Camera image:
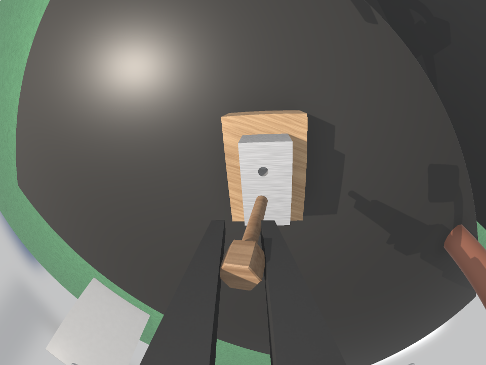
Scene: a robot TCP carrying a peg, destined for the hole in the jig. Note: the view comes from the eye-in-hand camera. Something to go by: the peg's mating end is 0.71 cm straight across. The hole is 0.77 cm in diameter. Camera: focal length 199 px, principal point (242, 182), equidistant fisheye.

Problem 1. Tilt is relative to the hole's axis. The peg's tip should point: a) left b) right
a
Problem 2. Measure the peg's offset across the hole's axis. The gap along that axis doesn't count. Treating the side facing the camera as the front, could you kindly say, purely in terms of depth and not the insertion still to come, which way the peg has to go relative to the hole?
Toward the front
